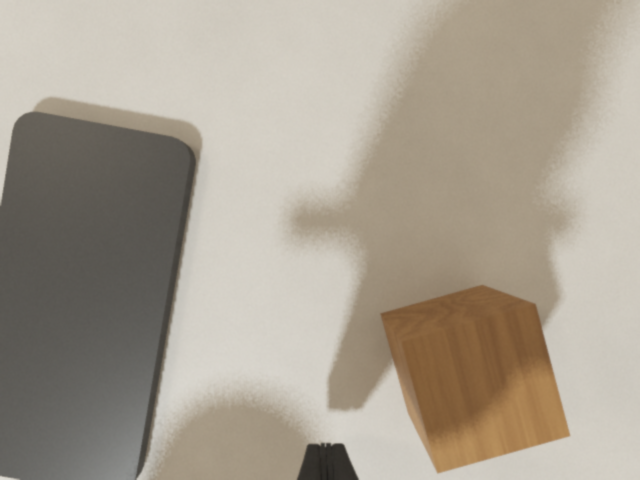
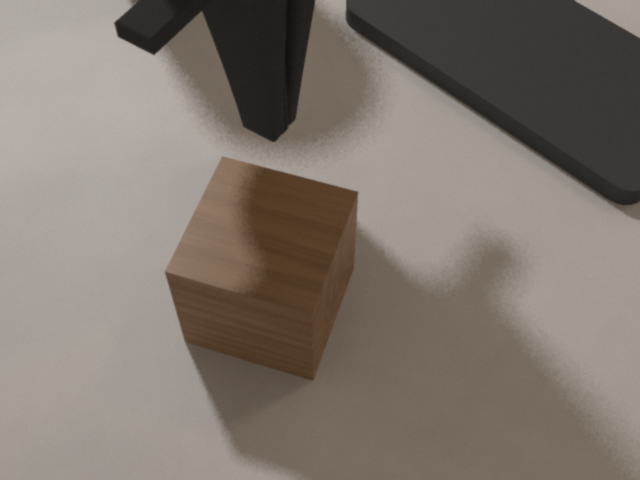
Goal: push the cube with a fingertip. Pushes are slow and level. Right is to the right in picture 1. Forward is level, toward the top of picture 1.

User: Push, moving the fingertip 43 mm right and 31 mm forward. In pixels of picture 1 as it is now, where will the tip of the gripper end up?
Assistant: (438, 380)

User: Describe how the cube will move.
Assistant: It slides along with almost no turn.
